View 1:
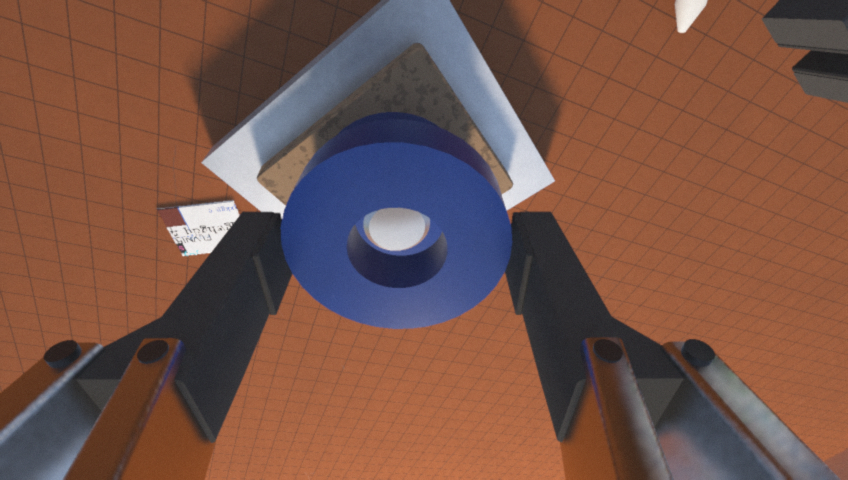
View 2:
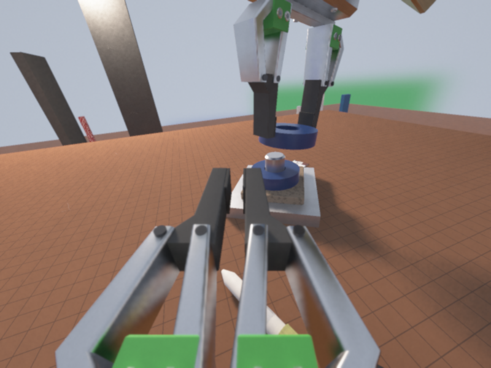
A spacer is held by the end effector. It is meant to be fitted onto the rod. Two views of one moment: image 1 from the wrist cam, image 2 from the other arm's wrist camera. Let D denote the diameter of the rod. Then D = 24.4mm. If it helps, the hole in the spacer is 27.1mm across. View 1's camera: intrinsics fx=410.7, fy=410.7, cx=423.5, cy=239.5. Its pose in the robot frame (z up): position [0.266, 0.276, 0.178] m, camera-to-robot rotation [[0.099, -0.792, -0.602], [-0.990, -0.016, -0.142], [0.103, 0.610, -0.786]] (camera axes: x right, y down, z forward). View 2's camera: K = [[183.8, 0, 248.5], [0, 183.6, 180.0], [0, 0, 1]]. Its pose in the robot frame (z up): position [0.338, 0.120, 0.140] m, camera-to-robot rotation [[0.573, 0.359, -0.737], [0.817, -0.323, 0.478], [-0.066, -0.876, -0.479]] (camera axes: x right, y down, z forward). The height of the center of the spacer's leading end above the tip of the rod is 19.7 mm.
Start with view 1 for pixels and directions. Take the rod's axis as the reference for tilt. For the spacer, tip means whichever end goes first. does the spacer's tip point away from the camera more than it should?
yes

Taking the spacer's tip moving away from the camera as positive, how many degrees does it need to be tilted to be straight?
-2°

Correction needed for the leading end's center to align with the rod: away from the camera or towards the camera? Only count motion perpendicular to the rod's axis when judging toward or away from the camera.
away

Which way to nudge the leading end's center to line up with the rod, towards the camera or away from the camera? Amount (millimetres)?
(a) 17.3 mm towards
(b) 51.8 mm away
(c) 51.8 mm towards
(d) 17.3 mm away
d
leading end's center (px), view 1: [399, 219]
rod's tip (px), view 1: [397, 228]
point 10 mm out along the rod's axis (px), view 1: [398, 245]
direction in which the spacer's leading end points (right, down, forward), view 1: [0.00, -0.58, 0.81]
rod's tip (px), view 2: [274, 154]
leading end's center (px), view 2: [286, 141]
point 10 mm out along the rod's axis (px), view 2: [274, 146]
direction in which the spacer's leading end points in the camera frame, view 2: [-0.03, 0.89, 0.45]
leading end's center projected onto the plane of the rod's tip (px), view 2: [285, 158]
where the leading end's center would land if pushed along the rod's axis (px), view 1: [396, 186]

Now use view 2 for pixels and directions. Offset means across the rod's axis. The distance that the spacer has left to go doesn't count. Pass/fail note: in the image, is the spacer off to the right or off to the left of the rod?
Off to the right
